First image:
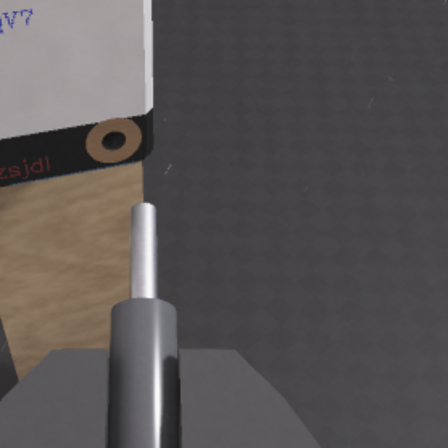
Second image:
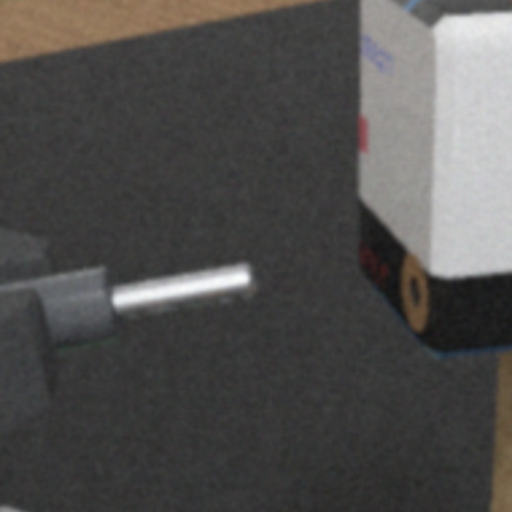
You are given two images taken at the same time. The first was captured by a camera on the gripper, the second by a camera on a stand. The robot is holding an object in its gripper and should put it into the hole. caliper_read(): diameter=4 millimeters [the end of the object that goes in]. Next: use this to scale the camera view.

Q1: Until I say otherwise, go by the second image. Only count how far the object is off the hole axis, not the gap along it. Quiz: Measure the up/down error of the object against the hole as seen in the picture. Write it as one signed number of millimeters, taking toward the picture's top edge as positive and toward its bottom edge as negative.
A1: +4 mm

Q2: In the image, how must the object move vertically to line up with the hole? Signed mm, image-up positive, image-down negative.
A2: -4 mm

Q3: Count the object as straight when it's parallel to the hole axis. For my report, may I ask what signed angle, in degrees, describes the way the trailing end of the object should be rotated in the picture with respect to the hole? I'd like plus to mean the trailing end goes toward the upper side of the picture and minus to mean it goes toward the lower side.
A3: +4°

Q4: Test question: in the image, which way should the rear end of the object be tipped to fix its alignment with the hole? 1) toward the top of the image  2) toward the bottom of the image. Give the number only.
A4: 1

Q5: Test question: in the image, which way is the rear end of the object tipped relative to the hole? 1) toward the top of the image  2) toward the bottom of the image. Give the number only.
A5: 2

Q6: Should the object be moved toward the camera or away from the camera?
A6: away from the camera

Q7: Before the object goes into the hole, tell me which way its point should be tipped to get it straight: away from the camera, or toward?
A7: Away
